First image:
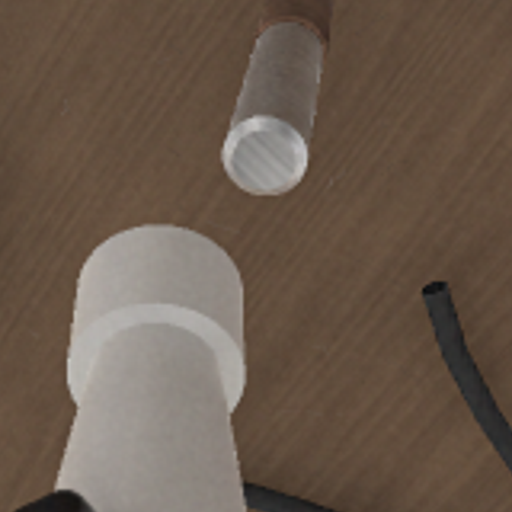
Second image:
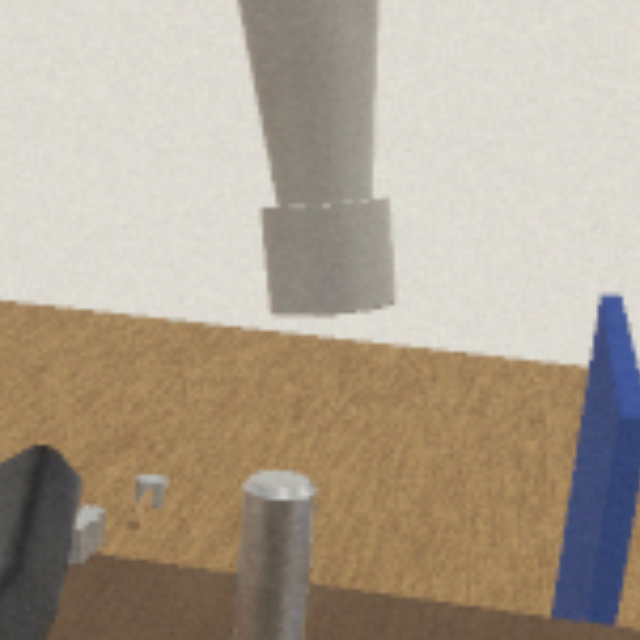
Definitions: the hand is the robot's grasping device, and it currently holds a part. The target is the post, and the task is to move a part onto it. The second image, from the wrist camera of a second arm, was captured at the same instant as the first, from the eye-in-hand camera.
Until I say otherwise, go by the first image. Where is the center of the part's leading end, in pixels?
[160, 293]
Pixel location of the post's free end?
[264, 160]
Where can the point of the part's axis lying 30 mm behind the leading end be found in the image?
[152, 445]
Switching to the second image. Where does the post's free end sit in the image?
[280, 478]
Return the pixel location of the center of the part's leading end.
[333, 307]
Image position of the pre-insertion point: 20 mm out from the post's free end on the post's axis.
[289, 361]
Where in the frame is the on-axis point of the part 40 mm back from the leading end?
[313, 57]
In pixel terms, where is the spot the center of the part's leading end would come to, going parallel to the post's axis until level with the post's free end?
[320, 457]
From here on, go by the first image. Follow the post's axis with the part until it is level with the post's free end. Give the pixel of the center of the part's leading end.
[186, 213]
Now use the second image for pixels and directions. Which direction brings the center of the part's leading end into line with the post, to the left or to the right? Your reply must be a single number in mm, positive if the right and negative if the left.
-6.4
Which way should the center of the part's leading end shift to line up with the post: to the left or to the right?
Left
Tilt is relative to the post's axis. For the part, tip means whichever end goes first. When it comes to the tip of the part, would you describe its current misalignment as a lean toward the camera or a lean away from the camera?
Toward
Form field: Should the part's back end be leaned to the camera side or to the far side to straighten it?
The back end should be leaned 5.1° to the camera side.
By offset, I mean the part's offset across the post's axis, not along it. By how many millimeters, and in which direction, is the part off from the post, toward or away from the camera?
12.7 mm away from the camera
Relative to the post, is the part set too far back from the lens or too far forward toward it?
Too far back from the lens, 12.7 mm.
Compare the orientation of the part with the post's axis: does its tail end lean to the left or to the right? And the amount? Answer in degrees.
Left, 9.4 deg
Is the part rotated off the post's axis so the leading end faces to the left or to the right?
Right
